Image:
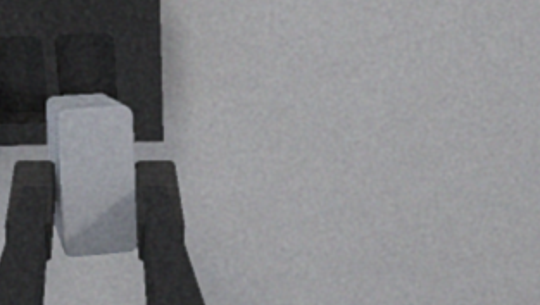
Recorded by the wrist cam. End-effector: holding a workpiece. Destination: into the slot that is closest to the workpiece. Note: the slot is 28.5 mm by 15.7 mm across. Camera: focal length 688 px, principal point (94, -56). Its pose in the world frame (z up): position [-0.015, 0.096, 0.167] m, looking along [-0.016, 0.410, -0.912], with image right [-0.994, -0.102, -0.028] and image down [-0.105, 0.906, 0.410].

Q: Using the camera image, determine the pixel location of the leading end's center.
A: (79, 155)
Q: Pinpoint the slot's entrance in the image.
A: (87, 79)
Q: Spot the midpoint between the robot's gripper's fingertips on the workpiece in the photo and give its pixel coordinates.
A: (94, 178)
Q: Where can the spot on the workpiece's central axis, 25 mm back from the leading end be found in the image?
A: (96, 178)
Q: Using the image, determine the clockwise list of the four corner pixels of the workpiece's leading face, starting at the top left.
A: (46, 96), (107, 93), (113, 214), (50, 219)
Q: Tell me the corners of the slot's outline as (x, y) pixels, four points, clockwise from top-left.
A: (53, 34), (113, 32), (118, 120), (62, 122)
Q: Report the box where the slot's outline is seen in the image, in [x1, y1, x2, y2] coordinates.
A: [53, 32, 118, 122]
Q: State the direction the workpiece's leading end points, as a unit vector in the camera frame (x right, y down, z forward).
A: [-0.16, 0.12, 0.98]
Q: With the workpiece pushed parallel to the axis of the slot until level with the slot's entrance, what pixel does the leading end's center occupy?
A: (84, 78)
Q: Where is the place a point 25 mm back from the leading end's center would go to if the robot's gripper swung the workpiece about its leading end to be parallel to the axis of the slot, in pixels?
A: (73, 242)
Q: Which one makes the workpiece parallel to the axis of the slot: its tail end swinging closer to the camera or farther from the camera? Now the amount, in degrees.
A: farther, 32°
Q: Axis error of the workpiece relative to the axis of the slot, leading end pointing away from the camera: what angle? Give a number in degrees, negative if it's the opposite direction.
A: 32
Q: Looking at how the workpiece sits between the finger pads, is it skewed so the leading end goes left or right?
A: left
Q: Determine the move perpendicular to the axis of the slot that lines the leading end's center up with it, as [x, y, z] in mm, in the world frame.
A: [-0.6, 0.2, 0.0]
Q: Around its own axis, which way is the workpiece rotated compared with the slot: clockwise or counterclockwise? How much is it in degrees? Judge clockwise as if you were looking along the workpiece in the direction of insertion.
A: clockwise, 3°
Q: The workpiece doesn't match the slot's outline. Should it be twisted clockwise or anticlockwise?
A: anticlockwise
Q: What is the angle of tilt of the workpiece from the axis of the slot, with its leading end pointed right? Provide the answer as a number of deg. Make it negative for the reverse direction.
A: -8
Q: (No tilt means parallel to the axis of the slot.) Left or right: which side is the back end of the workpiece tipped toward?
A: Right
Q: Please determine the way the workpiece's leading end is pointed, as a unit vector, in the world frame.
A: [0.13, 0.53, -0.84]
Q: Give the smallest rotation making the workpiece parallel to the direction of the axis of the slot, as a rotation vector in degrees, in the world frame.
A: [-32, 8, 0]
